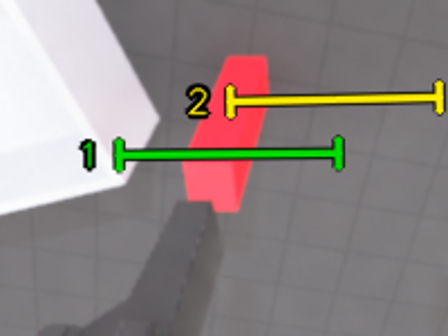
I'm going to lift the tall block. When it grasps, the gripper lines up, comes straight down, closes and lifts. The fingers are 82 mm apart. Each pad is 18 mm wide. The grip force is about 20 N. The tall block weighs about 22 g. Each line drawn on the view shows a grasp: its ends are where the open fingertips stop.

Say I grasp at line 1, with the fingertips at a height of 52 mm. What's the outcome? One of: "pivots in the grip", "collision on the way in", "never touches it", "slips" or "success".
success
